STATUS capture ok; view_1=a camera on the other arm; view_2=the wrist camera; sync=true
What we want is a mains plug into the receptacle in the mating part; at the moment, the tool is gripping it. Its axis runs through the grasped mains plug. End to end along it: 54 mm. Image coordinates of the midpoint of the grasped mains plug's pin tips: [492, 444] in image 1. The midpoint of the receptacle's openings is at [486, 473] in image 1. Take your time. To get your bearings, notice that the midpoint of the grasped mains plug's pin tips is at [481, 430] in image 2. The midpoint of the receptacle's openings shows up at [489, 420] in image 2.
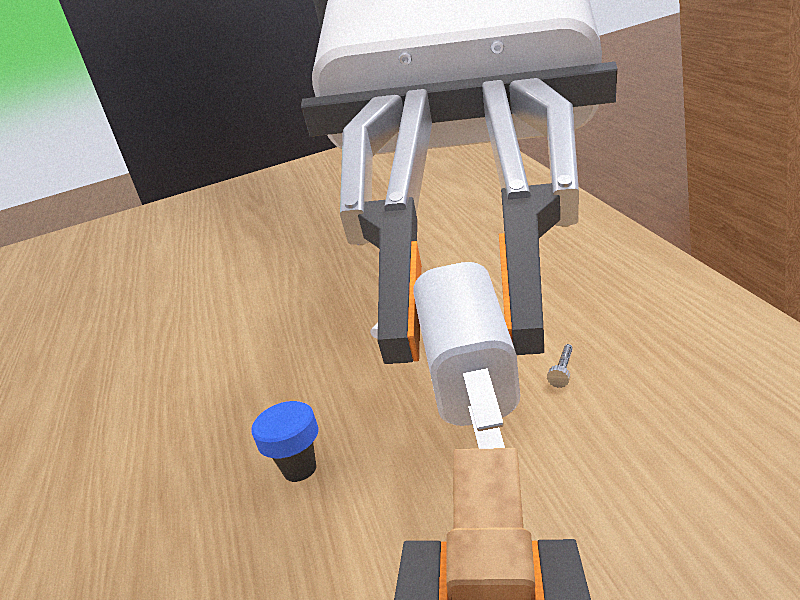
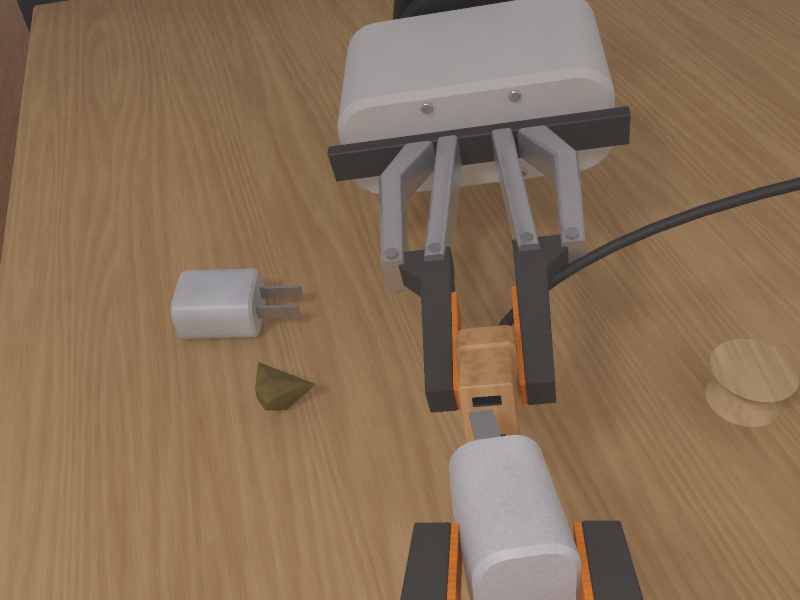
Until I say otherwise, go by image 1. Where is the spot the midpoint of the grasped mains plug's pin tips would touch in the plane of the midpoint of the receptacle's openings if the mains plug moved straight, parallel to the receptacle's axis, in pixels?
[494, 469]
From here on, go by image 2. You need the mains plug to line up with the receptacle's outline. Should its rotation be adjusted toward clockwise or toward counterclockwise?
It should be adjusted toward counterclockwise.
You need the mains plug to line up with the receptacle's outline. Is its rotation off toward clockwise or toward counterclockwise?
It's off toward clockwise.
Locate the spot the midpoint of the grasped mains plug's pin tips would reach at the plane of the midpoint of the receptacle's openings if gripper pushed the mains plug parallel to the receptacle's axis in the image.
[481, 416]
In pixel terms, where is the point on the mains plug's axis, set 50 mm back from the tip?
[524, 585]
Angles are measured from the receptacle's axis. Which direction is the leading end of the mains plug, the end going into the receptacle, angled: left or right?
left
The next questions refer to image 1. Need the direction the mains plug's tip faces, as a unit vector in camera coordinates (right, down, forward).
[0.12, 0.64, -0.76]
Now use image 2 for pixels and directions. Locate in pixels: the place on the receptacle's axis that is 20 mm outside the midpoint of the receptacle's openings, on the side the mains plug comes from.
[489, 466]
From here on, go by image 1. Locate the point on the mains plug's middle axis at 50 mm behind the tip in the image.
[456, 311]
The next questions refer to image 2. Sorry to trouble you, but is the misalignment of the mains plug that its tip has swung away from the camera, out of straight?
No
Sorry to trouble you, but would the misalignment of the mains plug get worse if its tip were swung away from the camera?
No
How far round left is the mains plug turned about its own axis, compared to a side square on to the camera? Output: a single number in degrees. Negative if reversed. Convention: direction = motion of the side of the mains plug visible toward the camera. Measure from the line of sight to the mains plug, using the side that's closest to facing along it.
-9
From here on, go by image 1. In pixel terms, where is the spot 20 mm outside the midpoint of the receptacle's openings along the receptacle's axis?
[483, 403]
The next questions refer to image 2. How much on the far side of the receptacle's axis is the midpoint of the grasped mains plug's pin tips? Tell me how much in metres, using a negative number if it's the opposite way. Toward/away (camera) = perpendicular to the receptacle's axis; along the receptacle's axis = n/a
-0.0014
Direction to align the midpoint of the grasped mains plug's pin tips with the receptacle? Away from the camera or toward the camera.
away
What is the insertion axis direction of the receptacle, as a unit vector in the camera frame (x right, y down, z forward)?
[0.10, -0.43, 0.90]
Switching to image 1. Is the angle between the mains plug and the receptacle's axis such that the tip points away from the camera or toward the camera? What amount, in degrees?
toward, 7°
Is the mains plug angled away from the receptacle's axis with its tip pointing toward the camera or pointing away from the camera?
toward
